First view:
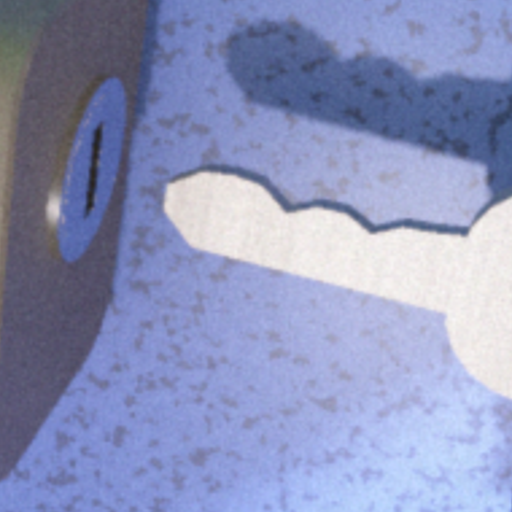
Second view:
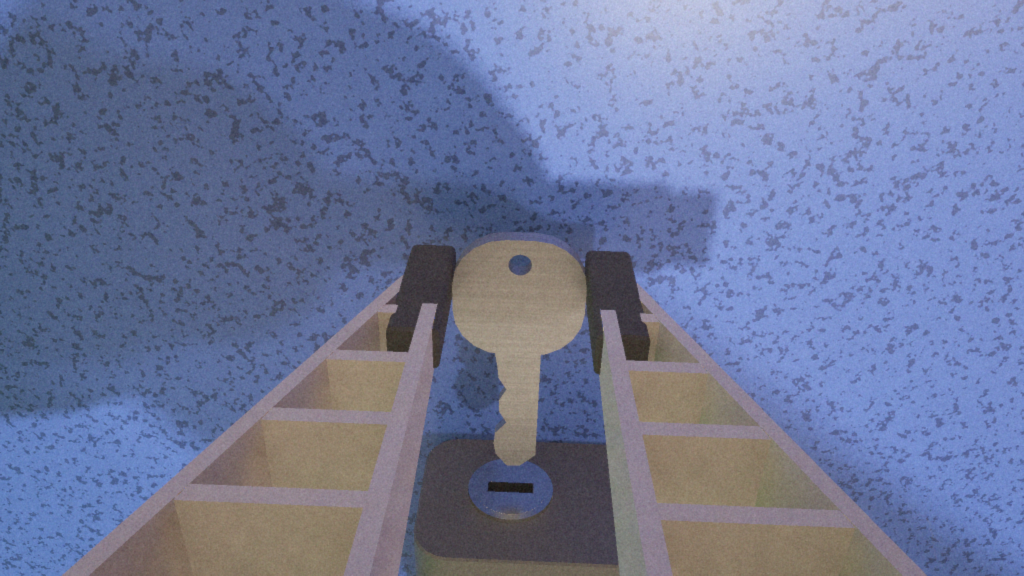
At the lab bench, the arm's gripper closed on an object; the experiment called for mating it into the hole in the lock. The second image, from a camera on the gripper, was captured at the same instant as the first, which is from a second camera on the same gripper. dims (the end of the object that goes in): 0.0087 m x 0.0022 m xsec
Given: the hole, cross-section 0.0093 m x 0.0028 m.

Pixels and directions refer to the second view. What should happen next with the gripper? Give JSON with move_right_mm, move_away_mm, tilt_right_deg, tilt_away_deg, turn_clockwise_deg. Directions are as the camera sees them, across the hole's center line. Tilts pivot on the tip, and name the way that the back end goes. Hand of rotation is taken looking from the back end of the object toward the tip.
{"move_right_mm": -0.3, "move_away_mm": 0.0, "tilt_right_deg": 0, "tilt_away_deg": 0, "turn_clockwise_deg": 0}
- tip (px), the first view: (169, 192)
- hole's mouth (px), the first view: (93, 170)
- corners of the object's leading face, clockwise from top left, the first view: (174, 175), (170, 200), (163, 210), (167, 185)
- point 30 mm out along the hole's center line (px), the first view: (412, 253)
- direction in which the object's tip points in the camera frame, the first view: [-0.96, -0.25, -0.09]
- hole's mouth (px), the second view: (510, 487)
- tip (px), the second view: (513, 461)
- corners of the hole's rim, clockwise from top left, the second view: (488, 481), (533, 483), (533, 493), (487, 491)
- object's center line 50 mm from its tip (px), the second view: (521, 239)
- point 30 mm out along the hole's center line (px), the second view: (514, 368)
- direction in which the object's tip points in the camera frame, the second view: [-0.02, 0.87, 0.50]
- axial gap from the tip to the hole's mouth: 7.0 mm
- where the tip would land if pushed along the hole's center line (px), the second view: (512, 487)
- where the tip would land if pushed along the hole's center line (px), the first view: (93, 172)
